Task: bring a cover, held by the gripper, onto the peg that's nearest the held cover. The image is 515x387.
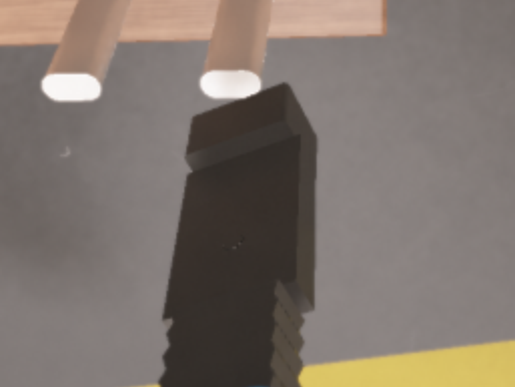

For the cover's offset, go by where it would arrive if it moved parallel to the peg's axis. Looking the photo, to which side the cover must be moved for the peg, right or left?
Left

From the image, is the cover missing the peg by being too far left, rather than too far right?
No

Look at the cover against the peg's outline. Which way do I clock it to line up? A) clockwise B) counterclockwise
A

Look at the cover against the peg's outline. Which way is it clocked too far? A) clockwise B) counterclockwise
B

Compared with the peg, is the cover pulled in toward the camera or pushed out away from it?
Pulled in

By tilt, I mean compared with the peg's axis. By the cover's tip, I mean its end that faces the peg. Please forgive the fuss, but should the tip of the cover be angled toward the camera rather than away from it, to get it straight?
Yes

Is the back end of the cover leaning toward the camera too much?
Yes

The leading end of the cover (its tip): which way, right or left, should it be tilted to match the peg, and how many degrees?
Right, 2°
